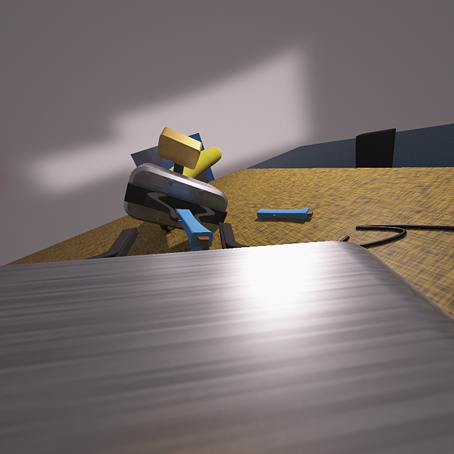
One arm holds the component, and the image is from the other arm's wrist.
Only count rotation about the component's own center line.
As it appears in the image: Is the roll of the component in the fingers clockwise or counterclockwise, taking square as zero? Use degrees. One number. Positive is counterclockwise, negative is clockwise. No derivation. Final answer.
12
